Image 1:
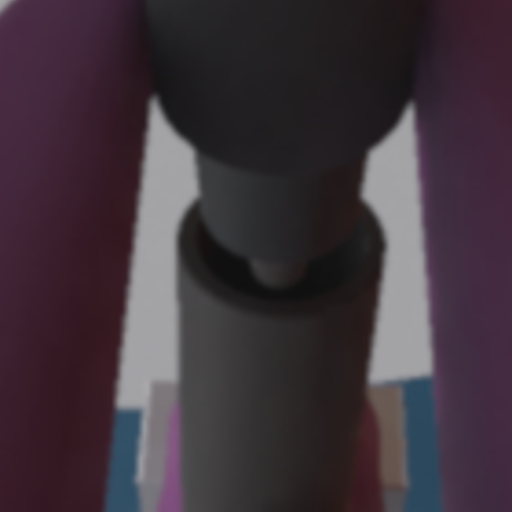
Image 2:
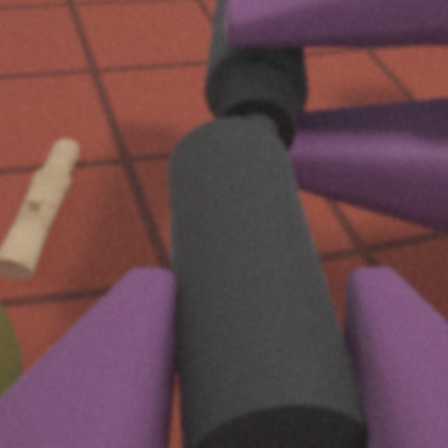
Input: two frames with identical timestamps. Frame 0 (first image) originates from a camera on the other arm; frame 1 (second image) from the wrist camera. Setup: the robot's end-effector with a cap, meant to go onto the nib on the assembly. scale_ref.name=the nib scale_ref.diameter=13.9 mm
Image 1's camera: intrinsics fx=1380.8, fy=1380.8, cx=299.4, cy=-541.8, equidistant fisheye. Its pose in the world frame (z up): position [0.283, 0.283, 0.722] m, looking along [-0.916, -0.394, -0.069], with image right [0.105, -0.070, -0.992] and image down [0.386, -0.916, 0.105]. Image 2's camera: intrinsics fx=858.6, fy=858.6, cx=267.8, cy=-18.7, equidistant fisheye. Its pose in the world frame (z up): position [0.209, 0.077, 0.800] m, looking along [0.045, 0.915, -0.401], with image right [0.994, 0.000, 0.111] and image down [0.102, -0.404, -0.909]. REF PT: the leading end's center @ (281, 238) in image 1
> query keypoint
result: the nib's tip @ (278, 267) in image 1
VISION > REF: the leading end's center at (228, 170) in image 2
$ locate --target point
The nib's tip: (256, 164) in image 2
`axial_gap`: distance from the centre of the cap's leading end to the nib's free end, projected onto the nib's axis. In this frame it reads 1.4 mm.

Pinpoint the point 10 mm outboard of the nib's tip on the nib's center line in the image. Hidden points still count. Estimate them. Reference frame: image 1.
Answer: (277, 326)
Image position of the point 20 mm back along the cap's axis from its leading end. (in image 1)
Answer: (273, 368)
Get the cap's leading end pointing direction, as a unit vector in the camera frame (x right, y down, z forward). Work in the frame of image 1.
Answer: [0.05, -0.96, -0.28]
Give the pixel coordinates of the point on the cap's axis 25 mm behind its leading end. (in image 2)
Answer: (245, 269)
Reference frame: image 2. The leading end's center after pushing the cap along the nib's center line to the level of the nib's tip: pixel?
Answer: (228, 166)
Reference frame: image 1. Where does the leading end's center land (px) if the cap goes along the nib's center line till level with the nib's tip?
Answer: (281, 229)
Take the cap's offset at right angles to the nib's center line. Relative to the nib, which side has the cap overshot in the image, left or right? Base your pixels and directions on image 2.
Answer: Left
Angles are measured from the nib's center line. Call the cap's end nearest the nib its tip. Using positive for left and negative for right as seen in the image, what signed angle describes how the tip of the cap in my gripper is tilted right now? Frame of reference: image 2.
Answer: 6°
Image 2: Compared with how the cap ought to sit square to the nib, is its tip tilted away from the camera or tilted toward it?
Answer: Away from the camera
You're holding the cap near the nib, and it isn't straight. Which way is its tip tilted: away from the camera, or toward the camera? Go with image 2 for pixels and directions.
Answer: away
